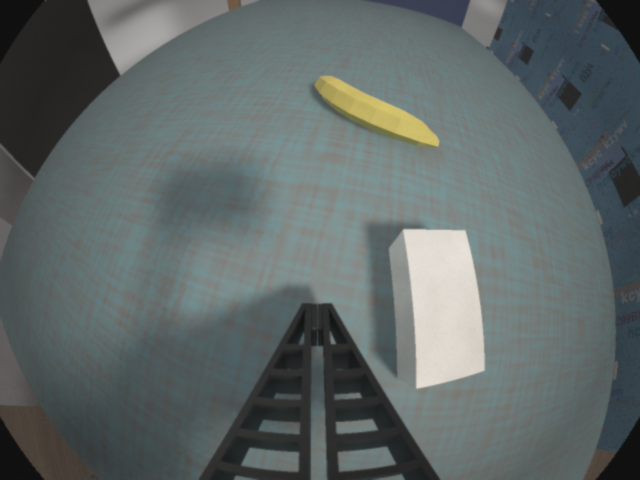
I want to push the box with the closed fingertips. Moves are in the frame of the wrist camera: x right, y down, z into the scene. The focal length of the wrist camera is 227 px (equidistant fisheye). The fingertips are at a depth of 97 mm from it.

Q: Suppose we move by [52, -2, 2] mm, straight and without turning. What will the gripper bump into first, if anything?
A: The box

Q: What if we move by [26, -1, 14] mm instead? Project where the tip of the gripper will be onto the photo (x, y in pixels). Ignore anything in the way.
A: [369, 300]

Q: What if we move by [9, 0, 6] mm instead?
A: [335, 308]
